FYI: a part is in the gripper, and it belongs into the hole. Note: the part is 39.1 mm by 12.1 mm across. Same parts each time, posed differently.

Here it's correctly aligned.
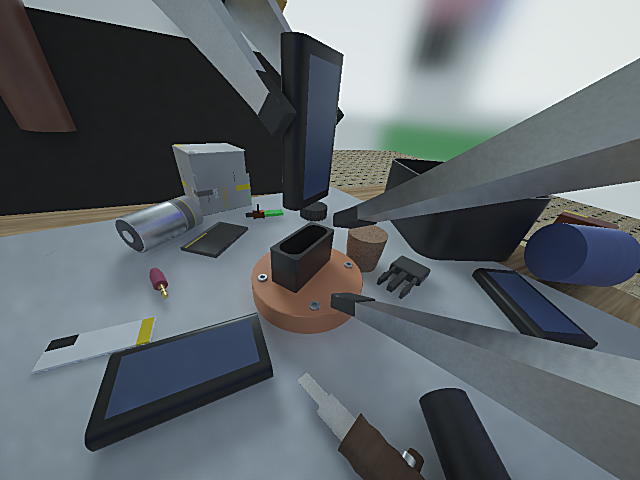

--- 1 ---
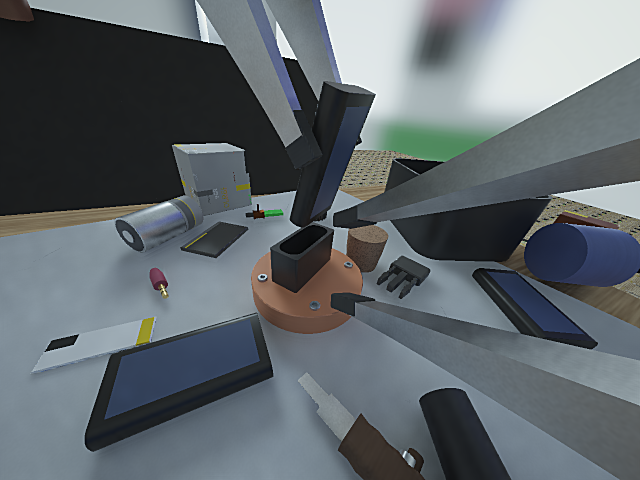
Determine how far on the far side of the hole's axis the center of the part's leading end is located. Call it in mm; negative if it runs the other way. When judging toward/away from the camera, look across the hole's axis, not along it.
5.8
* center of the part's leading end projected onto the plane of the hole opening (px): [310, 234]

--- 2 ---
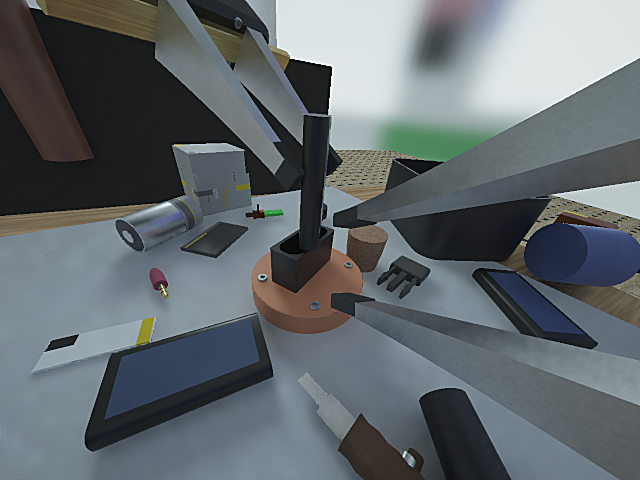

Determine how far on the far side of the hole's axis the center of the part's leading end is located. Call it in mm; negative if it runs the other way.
0.9
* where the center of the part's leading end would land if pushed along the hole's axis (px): [310, 237]

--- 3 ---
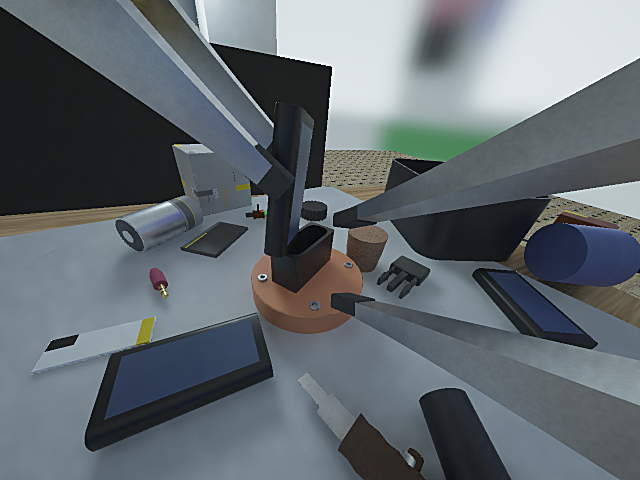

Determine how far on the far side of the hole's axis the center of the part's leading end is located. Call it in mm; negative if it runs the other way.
-13.5
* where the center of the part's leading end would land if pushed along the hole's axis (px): [282, 248]

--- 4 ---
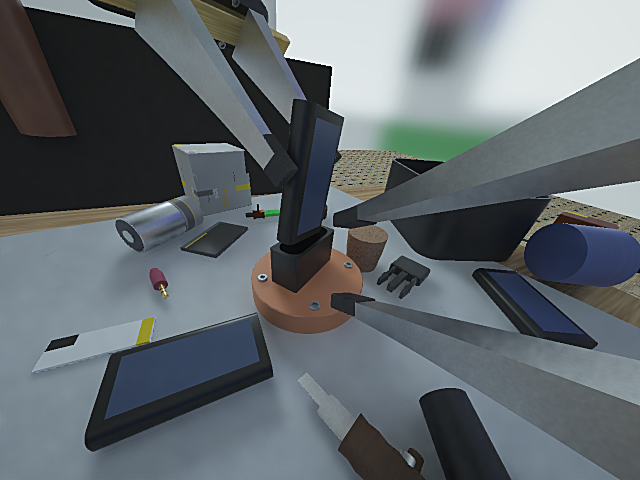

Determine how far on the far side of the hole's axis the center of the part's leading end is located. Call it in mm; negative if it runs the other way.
-5.0
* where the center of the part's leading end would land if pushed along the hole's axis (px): [299, 241]

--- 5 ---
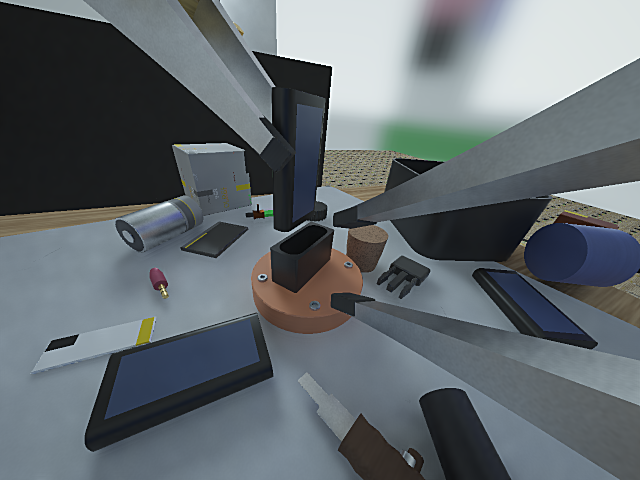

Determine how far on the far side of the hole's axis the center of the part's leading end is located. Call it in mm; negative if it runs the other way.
5.0
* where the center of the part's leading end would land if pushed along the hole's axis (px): [295, 234]

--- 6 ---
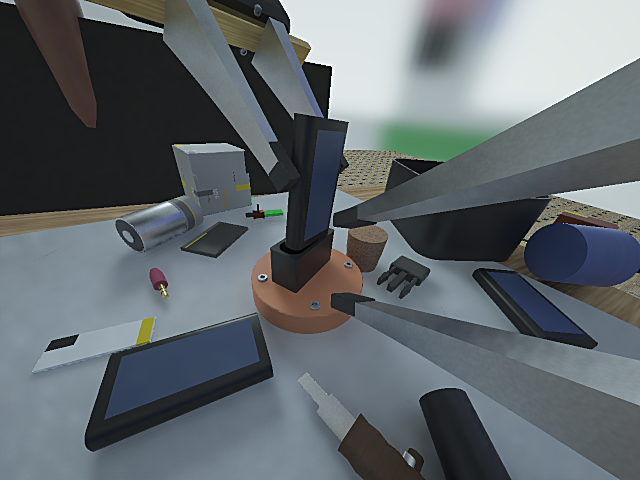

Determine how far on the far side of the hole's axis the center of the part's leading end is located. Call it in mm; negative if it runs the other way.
-1.9
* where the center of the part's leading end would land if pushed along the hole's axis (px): [308, 239]

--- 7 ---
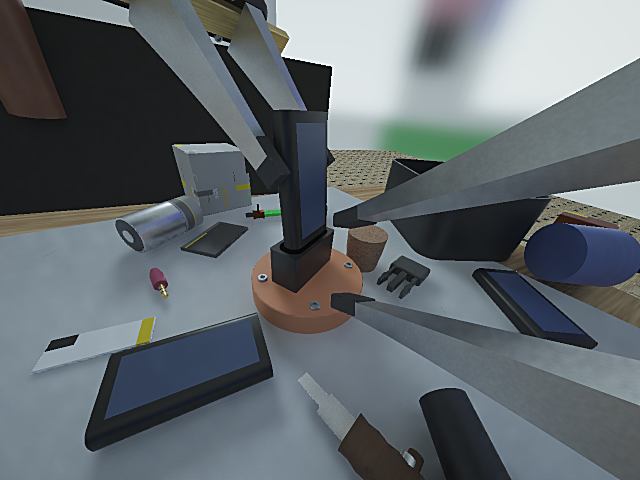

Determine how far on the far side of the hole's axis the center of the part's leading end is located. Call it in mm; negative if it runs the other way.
-2.9
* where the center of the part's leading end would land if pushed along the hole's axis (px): [306, 240]
